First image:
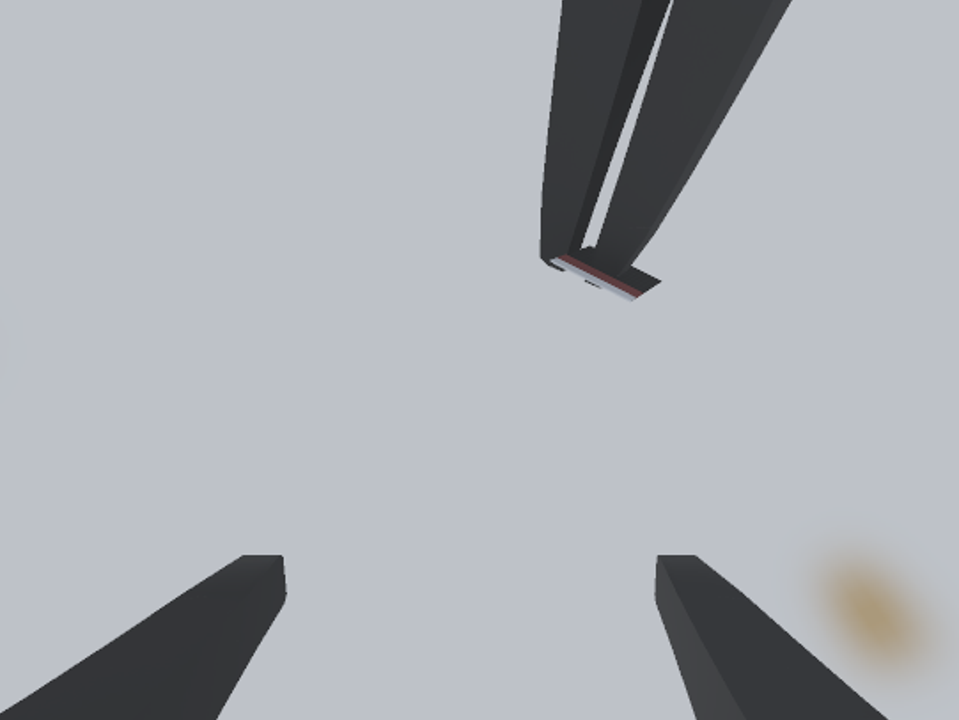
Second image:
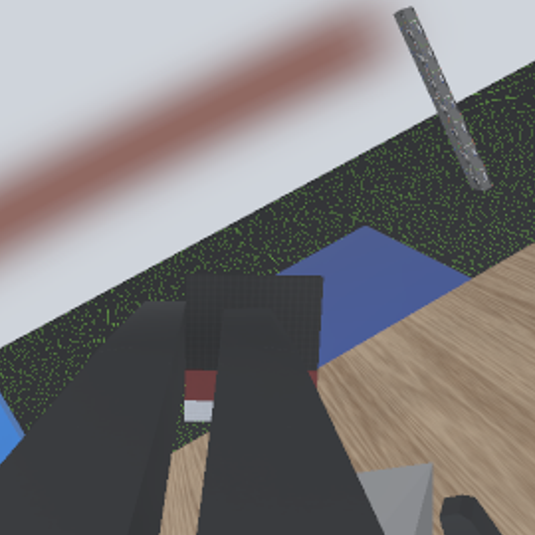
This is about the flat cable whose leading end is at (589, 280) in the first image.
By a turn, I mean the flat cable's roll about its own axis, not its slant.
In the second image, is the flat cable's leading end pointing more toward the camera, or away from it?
Away
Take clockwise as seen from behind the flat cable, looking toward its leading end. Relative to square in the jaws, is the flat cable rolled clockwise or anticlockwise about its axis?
Anticlockwise
